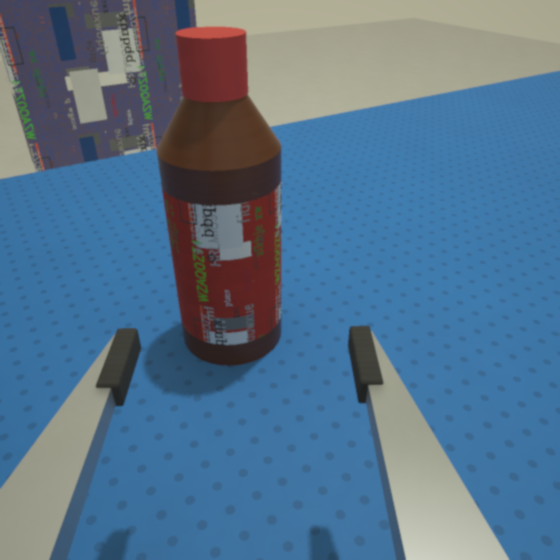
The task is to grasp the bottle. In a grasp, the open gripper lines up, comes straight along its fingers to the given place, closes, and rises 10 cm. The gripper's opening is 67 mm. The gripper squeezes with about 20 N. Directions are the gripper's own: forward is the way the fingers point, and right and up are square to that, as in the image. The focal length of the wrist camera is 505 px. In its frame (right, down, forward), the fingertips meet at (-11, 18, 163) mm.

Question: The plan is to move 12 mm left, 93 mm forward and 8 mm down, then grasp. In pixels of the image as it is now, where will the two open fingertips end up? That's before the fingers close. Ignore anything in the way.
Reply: (158, 221) and (298, 219)

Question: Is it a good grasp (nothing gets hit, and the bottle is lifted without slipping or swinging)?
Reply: Yes

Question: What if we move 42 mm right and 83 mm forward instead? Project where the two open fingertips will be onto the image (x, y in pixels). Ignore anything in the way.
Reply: (270, 216) and (417, 215)

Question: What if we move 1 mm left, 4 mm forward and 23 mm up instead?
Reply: (127, 272) and (349, 270)
